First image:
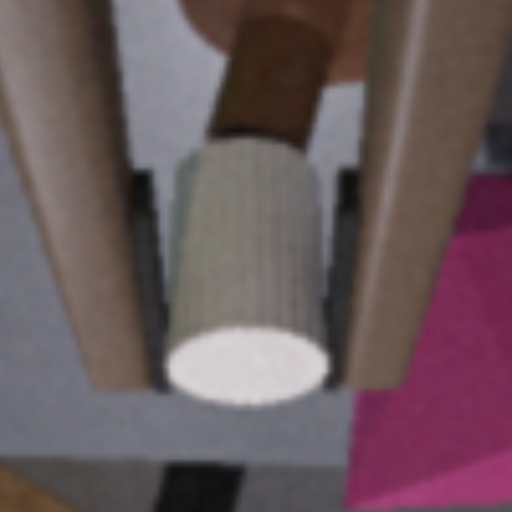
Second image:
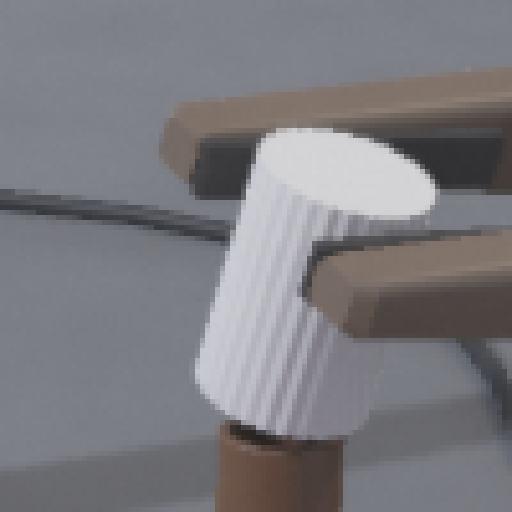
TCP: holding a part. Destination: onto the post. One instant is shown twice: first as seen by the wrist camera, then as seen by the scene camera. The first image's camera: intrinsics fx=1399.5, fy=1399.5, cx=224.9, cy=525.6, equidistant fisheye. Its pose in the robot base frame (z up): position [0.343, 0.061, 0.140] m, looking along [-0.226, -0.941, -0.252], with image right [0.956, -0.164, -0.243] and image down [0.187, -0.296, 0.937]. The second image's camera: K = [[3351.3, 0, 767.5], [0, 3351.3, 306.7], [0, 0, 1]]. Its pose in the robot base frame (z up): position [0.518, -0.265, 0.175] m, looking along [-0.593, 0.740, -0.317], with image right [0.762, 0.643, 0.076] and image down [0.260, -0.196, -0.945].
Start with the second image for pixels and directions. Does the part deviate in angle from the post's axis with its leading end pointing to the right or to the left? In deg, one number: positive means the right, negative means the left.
-13.1

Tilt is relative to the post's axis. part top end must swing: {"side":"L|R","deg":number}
{"side":"L","deg":13.1}

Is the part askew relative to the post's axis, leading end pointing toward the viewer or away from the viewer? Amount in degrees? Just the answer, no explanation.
8.5 deg away

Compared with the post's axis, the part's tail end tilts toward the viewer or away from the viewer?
Toward

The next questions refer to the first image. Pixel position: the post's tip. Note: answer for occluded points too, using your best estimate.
(253, 153)

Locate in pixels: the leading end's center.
(245, 183)

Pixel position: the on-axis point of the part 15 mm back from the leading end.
(246, 300)

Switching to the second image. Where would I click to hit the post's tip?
(281, 429)

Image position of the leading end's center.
(282, 391)

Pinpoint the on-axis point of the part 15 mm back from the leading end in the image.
(325, 249)

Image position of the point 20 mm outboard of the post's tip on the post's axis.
(288, 222)

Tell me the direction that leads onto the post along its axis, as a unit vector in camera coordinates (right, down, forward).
[-0.08, 0.95, 0.32]

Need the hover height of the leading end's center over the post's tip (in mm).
3.8

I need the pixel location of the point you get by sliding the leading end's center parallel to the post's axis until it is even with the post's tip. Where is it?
(280, 430)

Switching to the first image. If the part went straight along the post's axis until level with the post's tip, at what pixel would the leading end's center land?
(253, 154)
